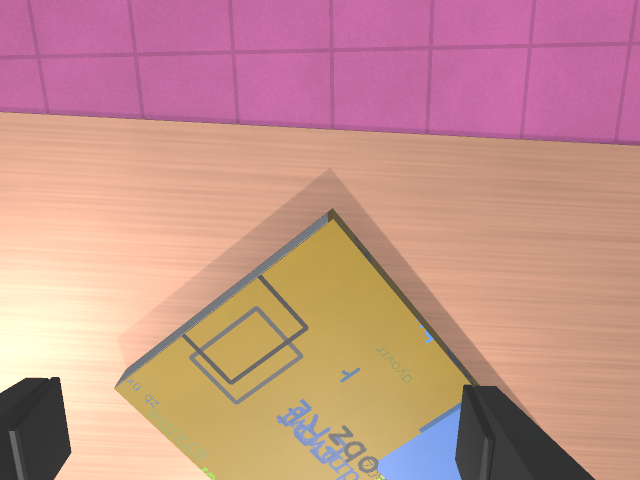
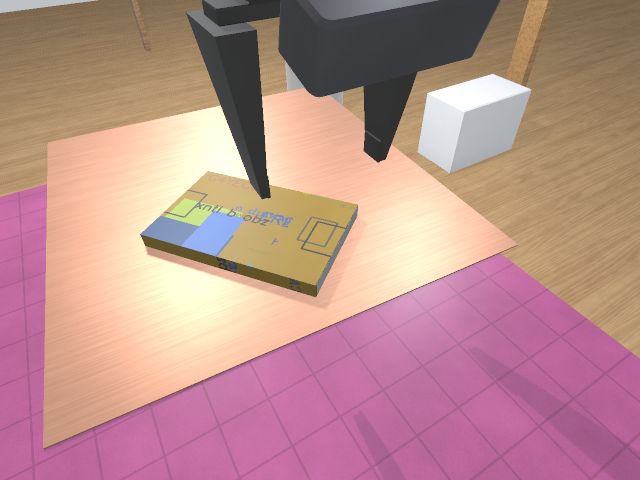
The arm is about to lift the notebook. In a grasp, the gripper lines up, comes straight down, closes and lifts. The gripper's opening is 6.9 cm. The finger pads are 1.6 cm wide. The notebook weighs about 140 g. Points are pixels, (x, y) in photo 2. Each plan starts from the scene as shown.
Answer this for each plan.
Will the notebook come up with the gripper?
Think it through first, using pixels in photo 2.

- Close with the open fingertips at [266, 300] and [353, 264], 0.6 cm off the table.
Way in: clear.
The fingers overlap it by 0.7 cm from their tips.
They meet a corner or a slope.
That's too steep for friction to hold.
Answer: No

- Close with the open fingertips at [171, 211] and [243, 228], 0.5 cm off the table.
Way in: a finger hits the notebook at [248, 216].
Answer: No
